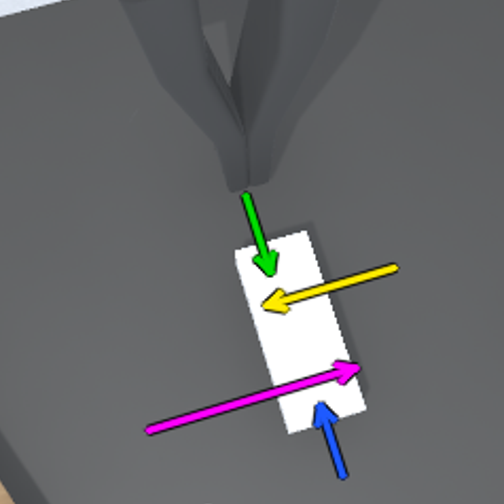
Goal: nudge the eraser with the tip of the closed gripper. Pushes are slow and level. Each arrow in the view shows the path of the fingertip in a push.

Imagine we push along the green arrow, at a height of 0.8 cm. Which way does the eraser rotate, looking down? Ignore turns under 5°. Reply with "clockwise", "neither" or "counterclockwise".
neither
